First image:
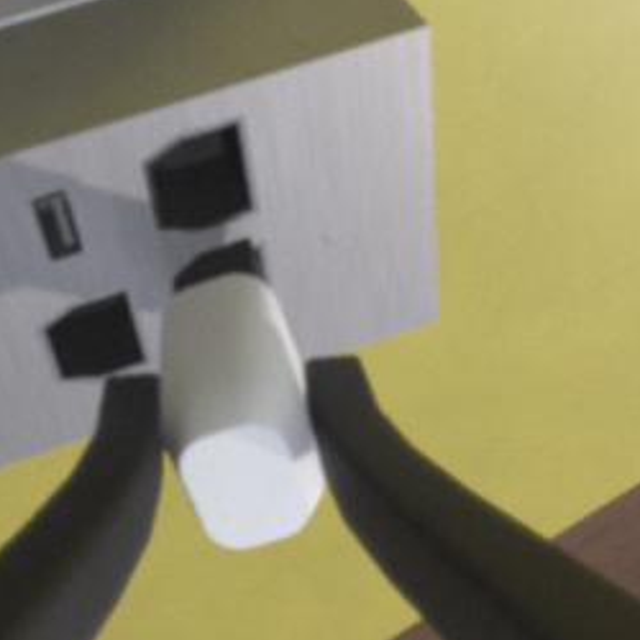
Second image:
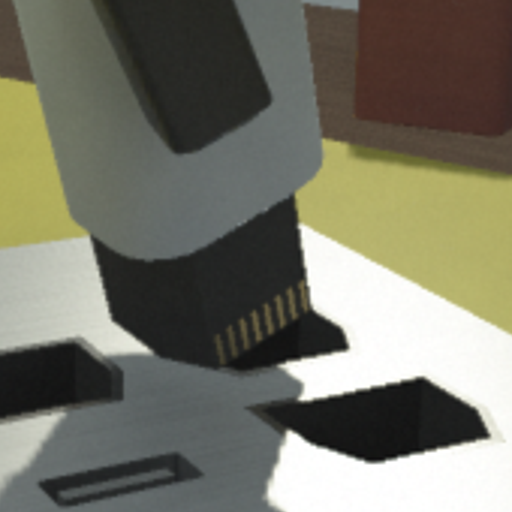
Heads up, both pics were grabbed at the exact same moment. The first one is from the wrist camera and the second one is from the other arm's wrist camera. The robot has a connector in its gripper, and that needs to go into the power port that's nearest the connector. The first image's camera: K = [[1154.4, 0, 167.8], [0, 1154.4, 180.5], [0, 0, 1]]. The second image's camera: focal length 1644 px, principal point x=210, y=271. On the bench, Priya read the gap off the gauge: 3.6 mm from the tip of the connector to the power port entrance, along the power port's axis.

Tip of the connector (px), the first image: x=226, y=294
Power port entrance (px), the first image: x=225, y=297
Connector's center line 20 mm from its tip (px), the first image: x=233, y=363
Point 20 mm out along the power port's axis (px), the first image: x=265, y=389
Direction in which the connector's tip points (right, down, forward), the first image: [0.00, -0.39, 0.92]
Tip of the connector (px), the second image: x=221, y=310
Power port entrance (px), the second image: x=261, y=337
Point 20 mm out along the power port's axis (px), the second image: x=266, y=137
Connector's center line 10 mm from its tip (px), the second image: x=204, y=226
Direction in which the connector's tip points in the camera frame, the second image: [0.16, 0.78, 0.61]
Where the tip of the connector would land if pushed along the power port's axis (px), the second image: x=220, y=345
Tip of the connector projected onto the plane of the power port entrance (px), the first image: x=219, y=278
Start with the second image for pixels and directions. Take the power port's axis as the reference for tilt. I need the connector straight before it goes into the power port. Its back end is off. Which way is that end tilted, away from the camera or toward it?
Toward the camera.
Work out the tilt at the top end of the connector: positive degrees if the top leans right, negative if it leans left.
-9°
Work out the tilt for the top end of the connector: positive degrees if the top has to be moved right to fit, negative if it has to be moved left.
+9°
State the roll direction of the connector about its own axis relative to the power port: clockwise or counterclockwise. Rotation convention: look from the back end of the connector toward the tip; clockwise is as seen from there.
Counterclockwise
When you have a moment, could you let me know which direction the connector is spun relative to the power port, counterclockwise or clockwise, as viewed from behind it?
Counterclockwise
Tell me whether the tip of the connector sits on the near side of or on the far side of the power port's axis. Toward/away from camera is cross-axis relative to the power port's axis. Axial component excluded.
Near side
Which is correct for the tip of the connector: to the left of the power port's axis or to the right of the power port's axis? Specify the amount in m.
Left, 0.0038 m
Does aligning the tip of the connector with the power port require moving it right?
Yes
